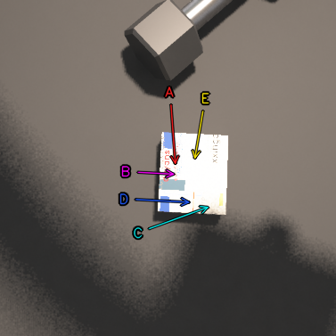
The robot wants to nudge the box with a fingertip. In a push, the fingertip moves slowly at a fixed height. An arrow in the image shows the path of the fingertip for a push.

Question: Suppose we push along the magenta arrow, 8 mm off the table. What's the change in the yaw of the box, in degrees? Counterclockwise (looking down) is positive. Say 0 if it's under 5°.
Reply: 0

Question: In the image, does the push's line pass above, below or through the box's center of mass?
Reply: Through it

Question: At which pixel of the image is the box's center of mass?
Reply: (192, 174)

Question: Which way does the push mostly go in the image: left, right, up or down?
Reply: right

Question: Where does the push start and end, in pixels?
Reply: From (137, 172) to (173, 174)
